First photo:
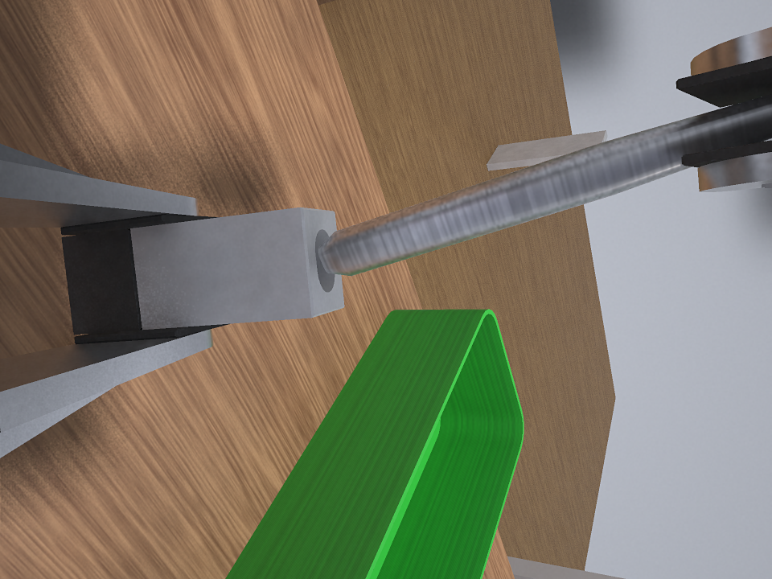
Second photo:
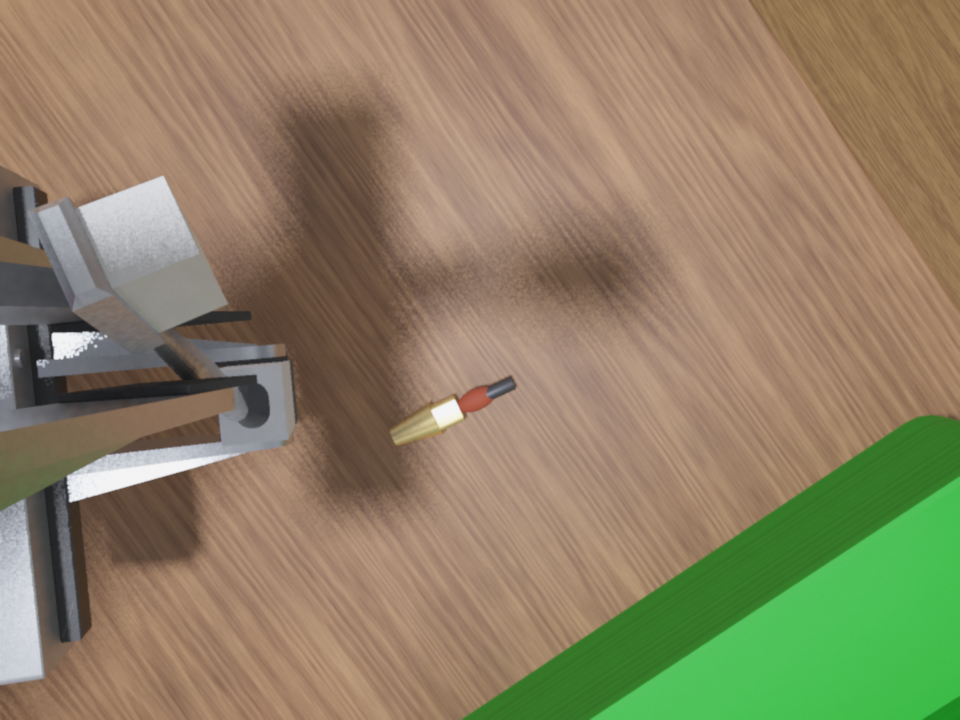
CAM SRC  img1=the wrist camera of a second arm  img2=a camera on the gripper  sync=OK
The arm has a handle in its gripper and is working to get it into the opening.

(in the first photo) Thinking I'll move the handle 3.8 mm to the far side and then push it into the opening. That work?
Not yet. Tilt the handle's back end 11.4° toward the bottom of the picture, pivoting on its leading end. Twist it 19.9° clockwise, as seen from its back end. Then make that move, and slide it straight in.
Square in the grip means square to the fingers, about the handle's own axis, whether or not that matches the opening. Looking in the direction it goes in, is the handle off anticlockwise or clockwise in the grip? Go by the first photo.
anticlockwise
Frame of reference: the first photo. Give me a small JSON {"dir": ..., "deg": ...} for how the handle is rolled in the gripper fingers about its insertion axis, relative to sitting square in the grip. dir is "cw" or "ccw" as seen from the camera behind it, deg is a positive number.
{"dir": "ccw", "deg": 19.8}
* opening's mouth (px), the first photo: (325, 260)
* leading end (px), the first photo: (324, 260)
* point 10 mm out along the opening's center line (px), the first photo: (375, 256)
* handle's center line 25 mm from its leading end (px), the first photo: (454, 218)
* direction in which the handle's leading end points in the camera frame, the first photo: [-0.92, 0.27, 0.28]
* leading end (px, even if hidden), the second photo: (235, 406)
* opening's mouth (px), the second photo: (251, 405)
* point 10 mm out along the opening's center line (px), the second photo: (247, 408)
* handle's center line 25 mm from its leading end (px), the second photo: (221, 393)
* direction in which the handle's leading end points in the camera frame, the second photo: [-0.17, 0.17, 0.97]
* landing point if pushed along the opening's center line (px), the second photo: (236, 405)
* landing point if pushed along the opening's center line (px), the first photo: (317, 260)
